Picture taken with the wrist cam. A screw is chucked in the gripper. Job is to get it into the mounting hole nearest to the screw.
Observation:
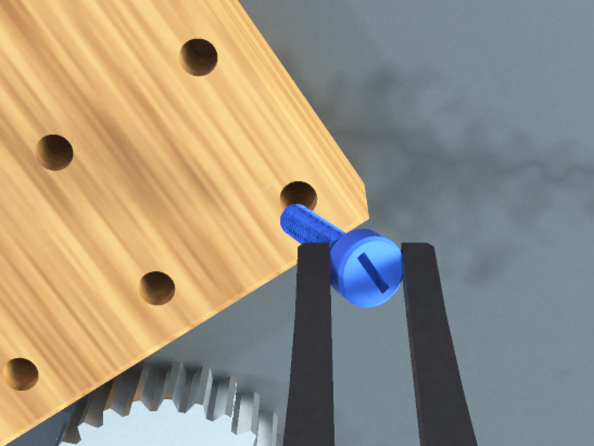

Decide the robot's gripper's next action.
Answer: Tilt the screw's tail end 22.6° to the left and 6.1° away from the viewer, pivoting on its leading end. Move the screw 0.6 mm to the right. Then push it straight in.
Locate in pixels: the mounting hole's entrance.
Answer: (298, 199)
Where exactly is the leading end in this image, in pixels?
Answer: (294, 219)
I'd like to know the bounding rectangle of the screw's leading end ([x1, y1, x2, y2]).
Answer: [279, 203, 308, 234]
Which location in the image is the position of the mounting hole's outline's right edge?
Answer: (317, 199)
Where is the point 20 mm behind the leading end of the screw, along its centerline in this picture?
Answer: (339, 249)
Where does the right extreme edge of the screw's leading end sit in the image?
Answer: (308, 218)
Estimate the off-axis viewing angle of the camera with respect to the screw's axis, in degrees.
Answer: 26.8
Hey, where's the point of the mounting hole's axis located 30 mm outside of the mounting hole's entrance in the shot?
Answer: (296, 261)
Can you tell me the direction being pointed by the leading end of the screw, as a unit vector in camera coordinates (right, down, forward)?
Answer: [-0.39, -0.13, 0.91]
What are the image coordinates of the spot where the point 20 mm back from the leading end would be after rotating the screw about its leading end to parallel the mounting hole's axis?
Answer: (292, 263)
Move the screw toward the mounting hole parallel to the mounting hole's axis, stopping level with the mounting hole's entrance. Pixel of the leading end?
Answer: (295, 198)
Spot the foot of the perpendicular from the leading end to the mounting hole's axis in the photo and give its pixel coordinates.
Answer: (297, 219)
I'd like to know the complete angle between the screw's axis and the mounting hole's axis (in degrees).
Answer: 23.4
